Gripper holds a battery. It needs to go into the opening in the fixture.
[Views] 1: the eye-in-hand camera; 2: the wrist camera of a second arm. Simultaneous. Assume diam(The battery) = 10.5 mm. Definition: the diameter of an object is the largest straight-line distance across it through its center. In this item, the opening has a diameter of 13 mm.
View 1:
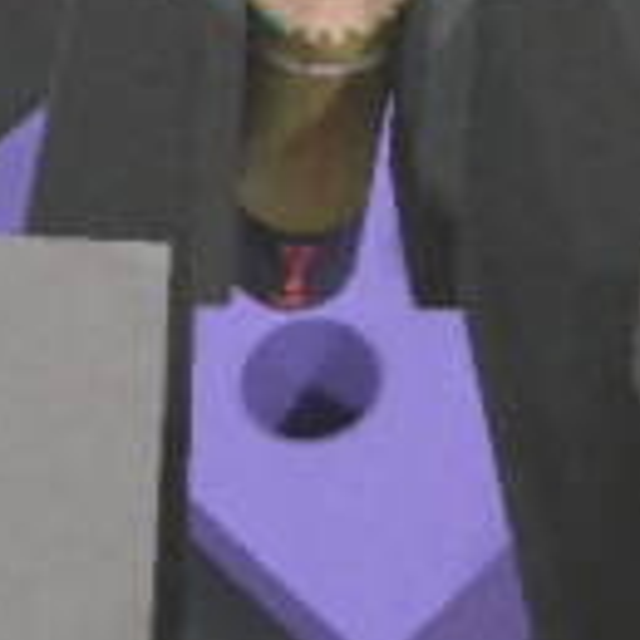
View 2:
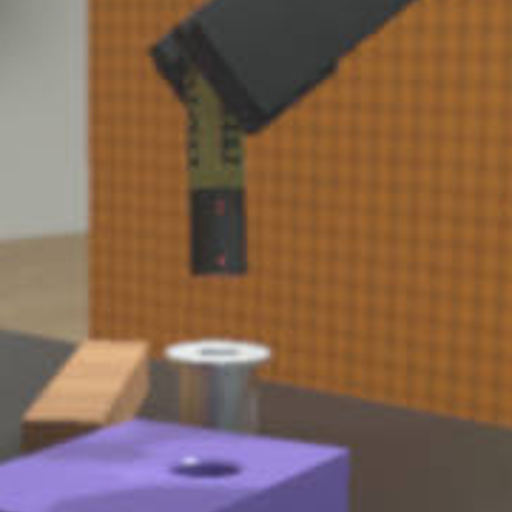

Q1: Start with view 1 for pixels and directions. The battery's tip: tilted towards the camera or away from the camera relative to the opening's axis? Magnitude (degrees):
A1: Away, 5 deg
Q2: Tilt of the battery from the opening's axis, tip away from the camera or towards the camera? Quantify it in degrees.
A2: Away, 5 deg
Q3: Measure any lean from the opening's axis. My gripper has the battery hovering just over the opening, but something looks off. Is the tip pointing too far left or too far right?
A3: Too far left.
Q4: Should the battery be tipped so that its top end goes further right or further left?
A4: left
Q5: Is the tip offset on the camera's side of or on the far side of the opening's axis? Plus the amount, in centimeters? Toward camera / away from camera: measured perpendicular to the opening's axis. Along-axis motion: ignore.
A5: Camera's side, 0.4 cm
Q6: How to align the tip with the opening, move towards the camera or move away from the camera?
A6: Away
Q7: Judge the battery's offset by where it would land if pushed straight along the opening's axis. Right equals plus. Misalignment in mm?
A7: 2 mm
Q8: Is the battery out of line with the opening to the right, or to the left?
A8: right
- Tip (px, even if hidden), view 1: (290, 254)
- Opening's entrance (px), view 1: (308, 374)
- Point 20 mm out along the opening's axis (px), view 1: (275, 289)
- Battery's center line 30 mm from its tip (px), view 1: (314, 75)
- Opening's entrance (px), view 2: (204, 467)
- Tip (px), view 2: (219, 276)
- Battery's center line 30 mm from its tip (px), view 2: (214, 110)
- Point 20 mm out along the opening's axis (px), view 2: (205, 358)
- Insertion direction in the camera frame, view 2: [0.00, 0.99, 0.15]
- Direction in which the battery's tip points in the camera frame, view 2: [0.02, 1.00, -0.05]
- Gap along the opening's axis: 3.4 cm
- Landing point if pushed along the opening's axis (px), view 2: (218, 461)
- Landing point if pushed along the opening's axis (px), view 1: (346, 405)
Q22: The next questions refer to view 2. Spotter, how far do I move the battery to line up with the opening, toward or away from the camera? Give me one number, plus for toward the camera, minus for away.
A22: +4 mm
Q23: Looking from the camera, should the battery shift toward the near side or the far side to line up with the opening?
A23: Near side
